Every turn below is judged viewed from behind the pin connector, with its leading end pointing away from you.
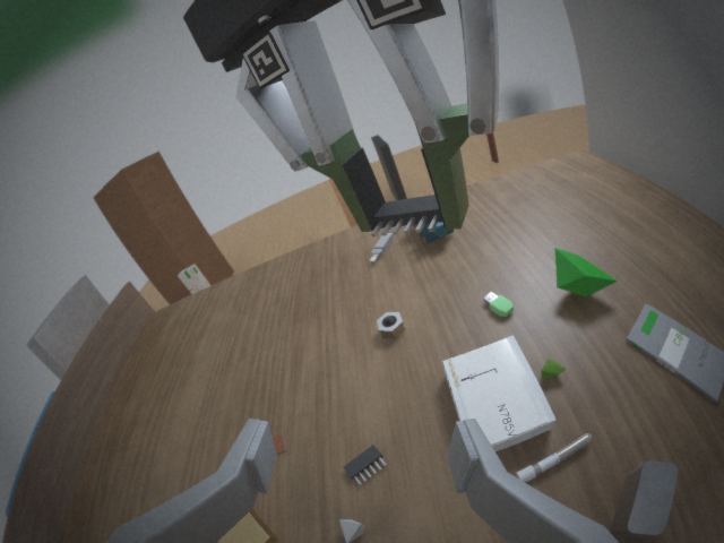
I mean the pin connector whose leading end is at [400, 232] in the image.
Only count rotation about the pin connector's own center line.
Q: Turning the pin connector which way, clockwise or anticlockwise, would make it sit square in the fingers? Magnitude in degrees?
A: 4° anticlockwise
